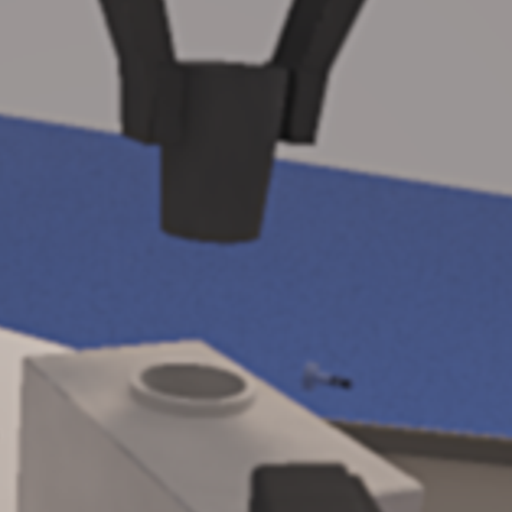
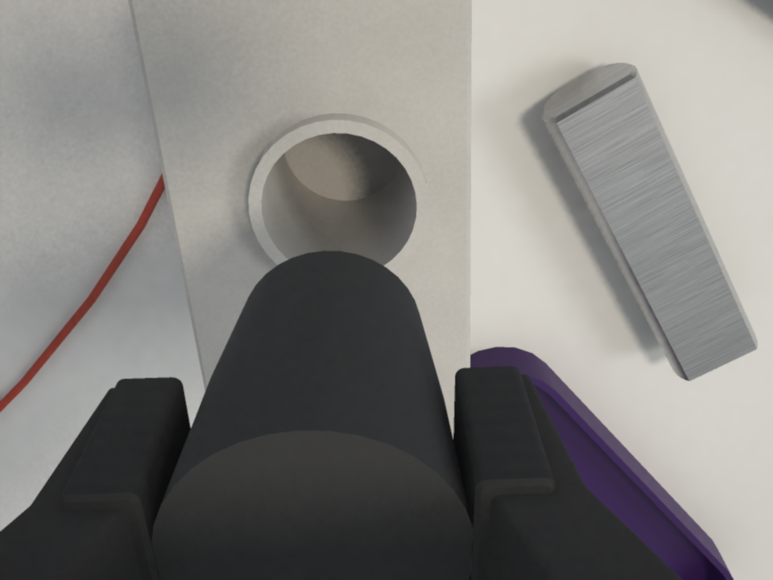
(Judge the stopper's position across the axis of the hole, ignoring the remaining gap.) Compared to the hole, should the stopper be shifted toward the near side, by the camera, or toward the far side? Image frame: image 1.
Toward the far side, 1.9 mm.
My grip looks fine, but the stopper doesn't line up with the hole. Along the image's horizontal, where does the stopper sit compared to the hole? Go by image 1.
To the right of it.
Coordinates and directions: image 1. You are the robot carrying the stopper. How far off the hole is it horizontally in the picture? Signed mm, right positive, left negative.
+1.1 mm
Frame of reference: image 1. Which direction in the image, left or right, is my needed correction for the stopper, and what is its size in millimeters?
Left, 1.1 mm
